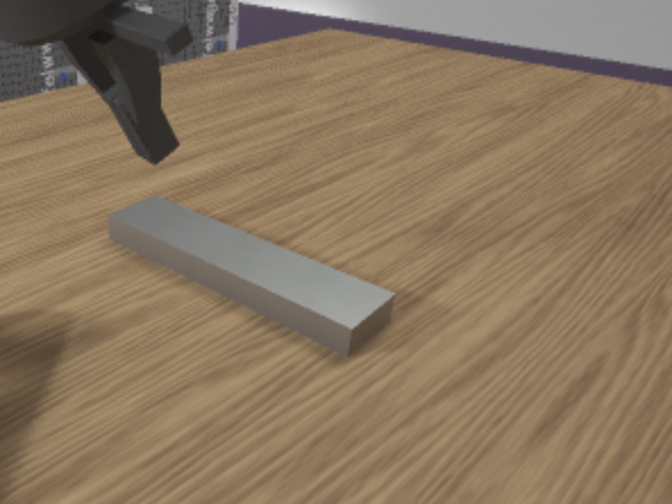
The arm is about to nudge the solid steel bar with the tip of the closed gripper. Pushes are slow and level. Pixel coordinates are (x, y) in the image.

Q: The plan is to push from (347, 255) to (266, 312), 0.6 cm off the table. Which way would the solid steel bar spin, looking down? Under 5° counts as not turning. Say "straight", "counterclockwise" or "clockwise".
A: clockwise
